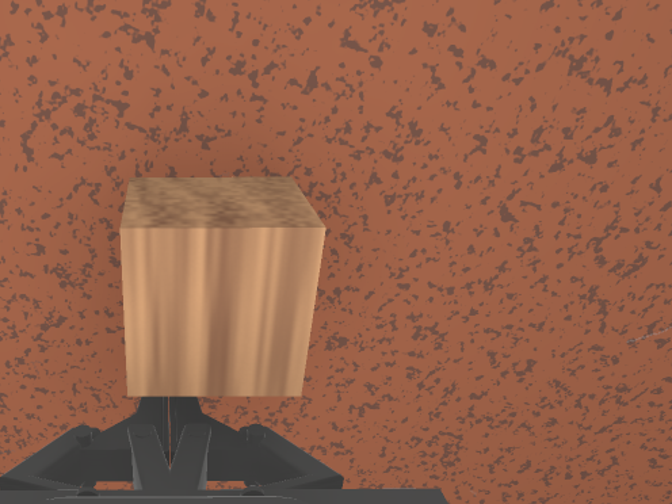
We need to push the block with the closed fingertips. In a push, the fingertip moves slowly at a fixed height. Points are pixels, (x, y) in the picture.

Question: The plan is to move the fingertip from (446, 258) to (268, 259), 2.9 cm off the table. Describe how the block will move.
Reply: It slides, and turns counterclockwise by about 20° (seen from above).
